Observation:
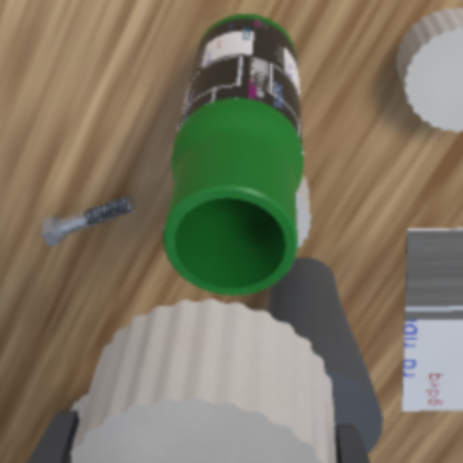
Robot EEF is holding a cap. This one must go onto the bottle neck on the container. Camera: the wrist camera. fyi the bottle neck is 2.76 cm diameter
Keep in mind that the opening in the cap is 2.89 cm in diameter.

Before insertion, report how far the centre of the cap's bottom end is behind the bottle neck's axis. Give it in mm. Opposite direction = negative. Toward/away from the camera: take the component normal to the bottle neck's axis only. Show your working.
Leading end at [213, 394], bottle neck at [230, 244]
Gap along the axis ≈ 39.8 mm
Pushed straight on, it lands at [230, 214]
Its miss has a component of 30.1 px toward the viewer
Scale that way ≈ 4.06 px/mm
Offset = 30.1 / 4.06 = 7.4 mm
Answer: -7.4

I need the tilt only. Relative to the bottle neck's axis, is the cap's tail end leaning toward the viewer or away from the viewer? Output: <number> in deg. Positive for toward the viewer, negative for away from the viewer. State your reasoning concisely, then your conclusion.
If it were straight, the cap would be seen about 51° from end-on
It's seen about 50° from end-on
Its tail end leans 51 - 50 = 1° toward the viewer, so its leading end points away from the viewer
Answer: 1
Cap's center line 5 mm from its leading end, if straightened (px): [209, 426]
